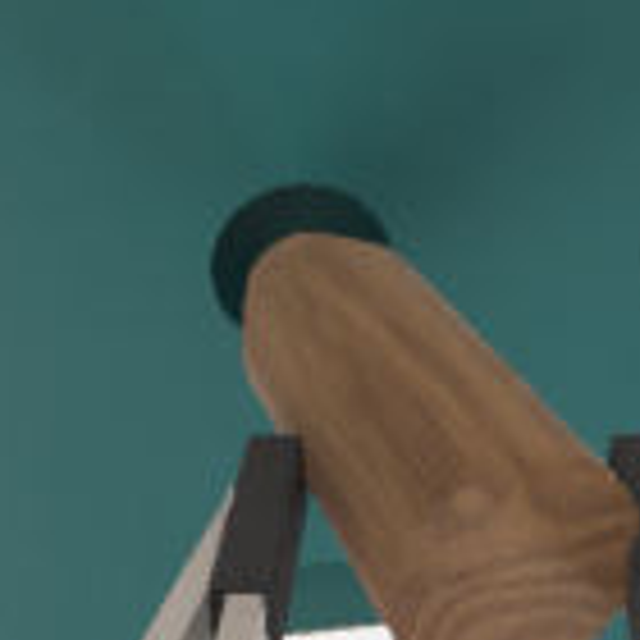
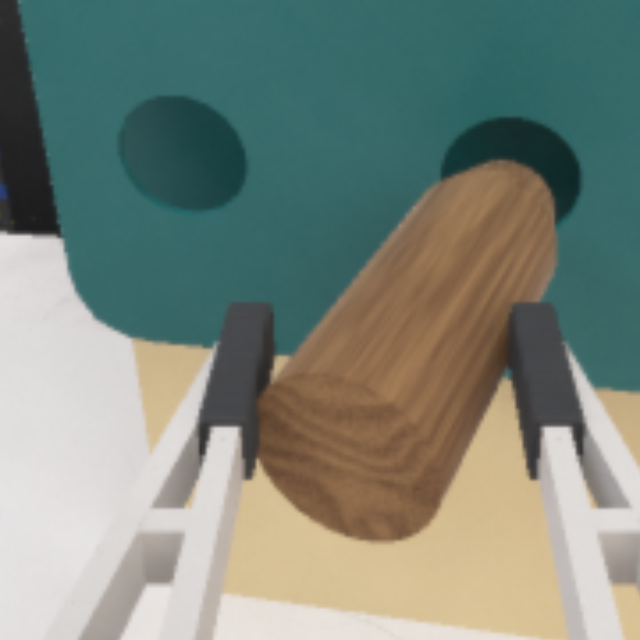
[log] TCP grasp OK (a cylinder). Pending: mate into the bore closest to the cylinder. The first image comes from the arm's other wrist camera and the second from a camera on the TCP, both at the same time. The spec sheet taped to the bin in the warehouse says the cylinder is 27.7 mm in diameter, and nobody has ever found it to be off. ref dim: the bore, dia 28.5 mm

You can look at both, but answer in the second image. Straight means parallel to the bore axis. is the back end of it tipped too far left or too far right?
left
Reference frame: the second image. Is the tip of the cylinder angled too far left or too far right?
Too far right
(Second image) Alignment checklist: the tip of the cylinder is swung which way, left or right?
right
